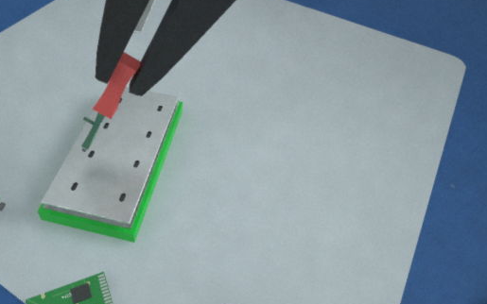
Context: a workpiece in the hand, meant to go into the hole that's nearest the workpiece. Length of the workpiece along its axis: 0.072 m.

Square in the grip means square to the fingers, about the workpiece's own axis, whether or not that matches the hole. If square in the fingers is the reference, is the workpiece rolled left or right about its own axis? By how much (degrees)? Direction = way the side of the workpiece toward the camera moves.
Can't tell exactly from this view: probably between 41 degrees left and 6 degrees left. A closer look or another angle would help.
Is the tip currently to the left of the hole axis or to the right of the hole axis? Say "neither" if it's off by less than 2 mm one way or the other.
left
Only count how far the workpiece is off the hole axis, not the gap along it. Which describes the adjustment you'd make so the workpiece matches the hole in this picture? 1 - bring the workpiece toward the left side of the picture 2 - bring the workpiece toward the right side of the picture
2
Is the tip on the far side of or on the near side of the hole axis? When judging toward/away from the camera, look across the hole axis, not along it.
near side
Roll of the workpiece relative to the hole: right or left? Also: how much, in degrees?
Hard to tell from this view: probably between 24 degrees left and 11 degrees right. I'd look again from closer, or from another side.
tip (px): (84, 149)
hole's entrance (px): (91, 154)
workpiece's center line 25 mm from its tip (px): (98, 121)
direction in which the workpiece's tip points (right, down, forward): [-0.48, 0.70, 0.53]
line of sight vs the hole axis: 40 degrees
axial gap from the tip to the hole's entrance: 12.7 mm
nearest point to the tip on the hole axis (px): (88, 142)
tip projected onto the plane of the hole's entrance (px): (87, 161)
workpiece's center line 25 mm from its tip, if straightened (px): (78, 122)
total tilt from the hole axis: 29 degrees
